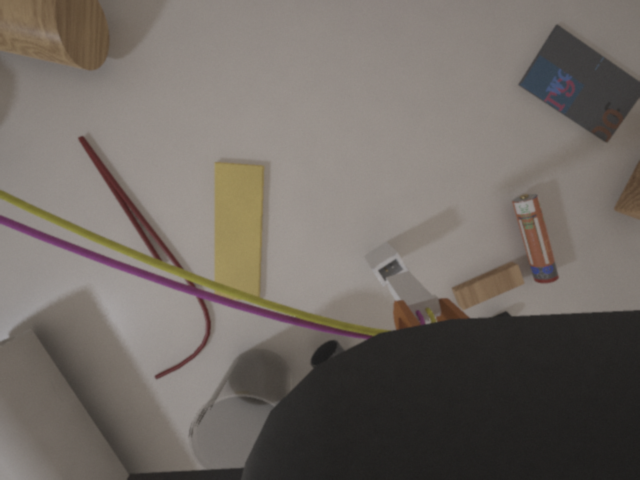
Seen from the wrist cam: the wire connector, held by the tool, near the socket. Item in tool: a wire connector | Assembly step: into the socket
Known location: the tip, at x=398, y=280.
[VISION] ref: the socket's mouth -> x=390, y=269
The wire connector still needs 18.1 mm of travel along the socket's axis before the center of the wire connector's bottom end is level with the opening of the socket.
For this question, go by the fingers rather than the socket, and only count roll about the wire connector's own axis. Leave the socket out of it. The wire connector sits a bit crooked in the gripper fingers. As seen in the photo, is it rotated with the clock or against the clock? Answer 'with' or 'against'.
against
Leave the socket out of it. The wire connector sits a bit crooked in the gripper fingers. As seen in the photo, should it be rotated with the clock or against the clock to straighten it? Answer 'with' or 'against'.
with
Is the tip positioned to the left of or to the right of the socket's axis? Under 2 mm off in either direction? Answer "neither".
neither
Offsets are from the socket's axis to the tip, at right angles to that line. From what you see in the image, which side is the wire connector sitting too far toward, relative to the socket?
The left
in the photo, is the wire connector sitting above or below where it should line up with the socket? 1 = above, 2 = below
1
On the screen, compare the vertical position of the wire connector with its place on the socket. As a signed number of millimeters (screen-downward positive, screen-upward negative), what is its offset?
-2 mm
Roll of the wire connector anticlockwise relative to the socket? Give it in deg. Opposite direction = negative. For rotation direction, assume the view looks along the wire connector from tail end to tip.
-17
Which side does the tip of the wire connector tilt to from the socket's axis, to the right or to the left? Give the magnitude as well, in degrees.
0 degrees
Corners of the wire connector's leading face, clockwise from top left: x=385, y=277, x=408, y=270, x=411, y=283, x=389, y=290
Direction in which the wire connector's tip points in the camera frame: [-0.02, -0.21, 0.98]
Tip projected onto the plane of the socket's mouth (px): x=387, y=266
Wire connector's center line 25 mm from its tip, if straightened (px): x=420, y=308
